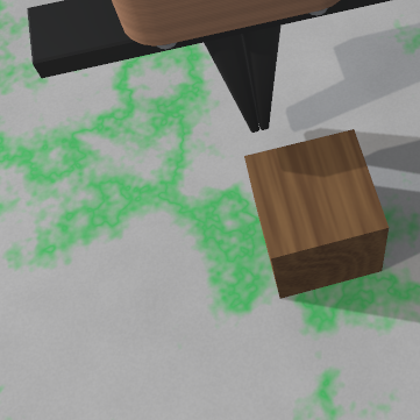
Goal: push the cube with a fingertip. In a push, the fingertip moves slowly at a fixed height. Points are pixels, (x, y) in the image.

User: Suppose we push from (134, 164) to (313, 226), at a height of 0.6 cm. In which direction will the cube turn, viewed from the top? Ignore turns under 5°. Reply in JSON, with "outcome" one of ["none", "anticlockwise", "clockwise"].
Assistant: {"outcome": "clockwise"}
